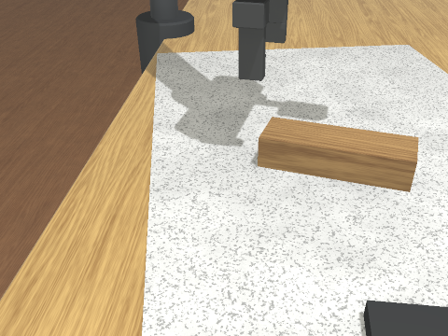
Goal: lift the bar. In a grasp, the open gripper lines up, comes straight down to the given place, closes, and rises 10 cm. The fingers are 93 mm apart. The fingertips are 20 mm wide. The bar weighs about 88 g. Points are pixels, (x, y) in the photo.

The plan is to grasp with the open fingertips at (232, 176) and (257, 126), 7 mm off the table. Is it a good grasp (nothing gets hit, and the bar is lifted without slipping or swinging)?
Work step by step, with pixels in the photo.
Way in: clear.
Between the pads: nothing. They close 4 mm to the side of it.
Answer: No.
